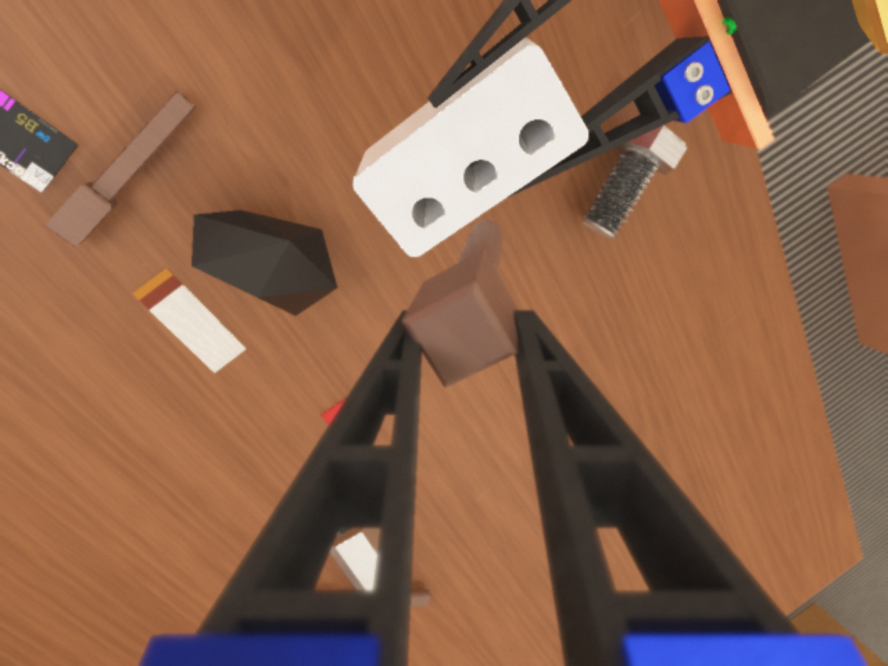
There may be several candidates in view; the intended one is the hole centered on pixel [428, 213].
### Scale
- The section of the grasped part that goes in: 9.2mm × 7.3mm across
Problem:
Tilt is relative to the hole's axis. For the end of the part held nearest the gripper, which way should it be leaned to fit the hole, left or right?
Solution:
right

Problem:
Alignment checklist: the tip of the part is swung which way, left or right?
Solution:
right

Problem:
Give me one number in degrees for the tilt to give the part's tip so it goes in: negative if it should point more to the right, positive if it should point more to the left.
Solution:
+7°

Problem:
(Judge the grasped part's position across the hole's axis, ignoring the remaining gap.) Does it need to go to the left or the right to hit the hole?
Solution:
left

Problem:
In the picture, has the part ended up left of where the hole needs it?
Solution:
No

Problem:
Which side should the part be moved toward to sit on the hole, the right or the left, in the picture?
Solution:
left

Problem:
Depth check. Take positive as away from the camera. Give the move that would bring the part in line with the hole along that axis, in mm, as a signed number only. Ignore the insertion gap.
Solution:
+3.4

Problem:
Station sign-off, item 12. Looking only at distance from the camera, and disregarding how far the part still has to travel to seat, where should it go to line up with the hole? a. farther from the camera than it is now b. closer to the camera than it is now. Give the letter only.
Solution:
a

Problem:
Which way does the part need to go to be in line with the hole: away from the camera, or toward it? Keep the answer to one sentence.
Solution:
It needs to go away from the camera.

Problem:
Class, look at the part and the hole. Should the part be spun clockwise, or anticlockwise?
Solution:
anticlockwise

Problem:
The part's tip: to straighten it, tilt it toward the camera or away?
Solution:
Toward, by 11°.
